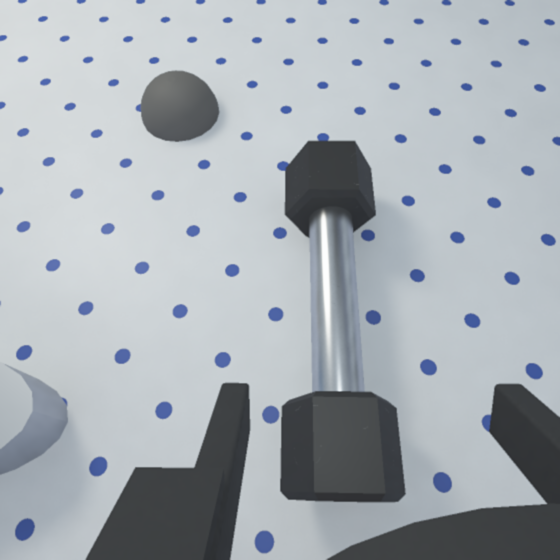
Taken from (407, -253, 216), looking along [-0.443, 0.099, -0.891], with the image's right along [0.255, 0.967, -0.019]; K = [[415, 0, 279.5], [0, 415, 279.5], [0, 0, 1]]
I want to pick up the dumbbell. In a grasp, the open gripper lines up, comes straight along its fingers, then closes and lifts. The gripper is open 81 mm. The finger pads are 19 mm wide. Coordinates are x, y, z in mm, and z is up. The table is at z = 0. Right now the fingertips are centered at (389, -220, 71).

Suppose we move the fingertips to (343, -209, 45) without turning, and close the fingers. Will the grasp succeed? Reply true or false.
false

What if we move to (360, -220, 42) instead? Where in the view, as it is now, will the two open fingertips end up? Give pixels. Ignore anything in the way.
(240, 351) and (428, 351)

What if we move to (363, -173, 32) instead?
(342, 340) and (519, 340)
